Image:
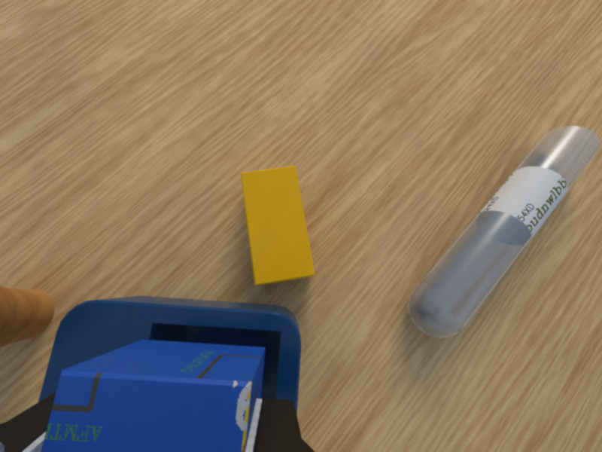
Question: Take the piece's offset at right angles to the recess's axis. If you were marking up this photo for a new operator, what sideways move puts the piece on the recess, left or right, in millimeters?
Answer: Right, 1.9 mm

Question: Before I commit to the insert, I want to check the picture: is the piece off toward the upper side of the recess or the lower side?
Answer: It's off toward the lower side in the picture.
